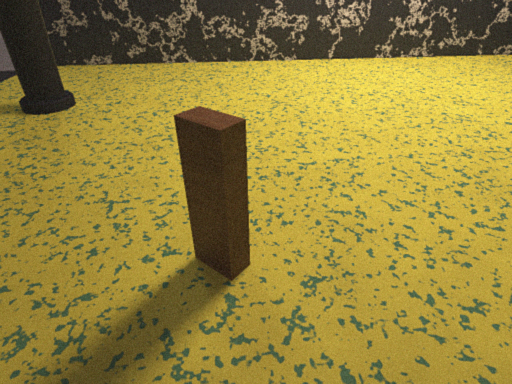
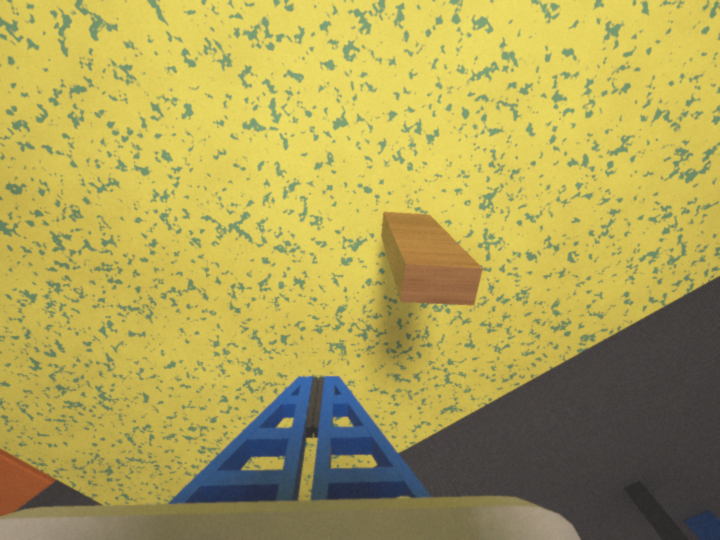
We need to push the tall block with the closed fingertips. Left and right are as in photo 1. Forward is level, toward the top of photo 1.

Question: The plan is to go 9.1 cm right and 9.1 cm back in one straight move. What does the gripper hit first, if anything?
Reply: Nothing
